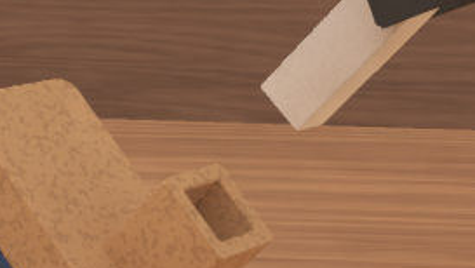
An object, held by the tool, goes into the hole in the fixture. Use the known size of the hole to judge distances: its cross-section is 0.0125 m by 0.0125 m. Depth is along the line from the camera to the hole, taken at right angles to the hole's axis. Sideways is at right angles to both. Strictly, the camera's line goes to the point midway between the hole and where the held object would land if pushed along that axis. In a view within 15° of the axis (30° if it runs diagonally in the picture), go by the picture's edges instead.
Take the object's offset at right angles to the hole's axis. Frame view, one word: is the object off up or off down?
up
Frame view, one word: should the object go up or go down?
down
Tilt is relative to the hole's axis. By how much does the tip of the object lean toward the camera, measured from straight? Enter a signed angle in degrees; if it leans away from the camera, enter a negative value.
4°
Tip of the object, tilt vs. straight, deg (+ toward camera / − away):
4°
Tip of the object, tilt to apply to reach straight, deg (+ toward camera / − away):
-4°
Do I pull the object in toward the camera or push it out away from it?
Pull it in toward the camera, 20.8 mm.
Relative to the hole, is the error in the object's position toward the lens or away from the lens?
Away from the lens
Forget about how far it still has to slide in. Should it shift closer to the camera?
Yes
